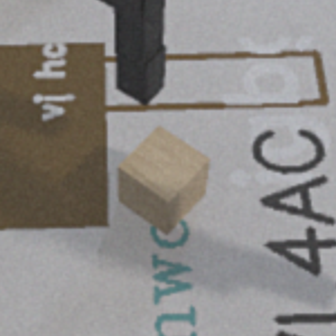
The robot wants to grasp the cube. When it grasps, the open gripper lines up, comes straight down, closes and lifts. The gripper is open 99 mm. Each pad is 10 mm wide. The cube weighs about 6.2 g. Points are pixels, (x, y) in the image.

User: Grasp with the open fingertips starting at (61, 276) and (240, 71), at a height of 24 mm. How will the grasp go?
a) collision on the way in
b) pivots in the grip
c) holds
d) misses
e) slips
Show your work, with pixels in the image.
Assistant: Way in: clear.
Between the pads: nothing. They close 2 mm short of it.
Answer: d
